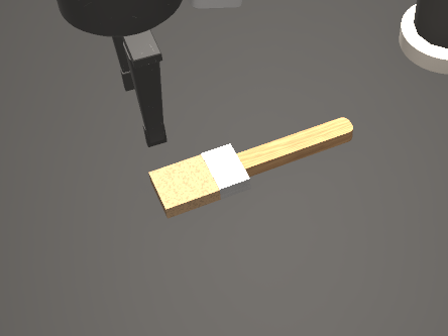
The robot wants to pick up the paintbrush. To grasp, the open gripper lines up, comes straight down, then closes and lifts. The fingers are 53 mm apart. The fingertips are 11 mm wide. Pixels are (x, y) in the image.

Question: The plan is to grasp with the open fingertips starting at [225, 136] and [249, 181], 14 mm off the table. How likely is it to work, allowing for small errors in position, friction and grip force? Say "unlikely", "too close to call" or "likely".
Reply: too close to call
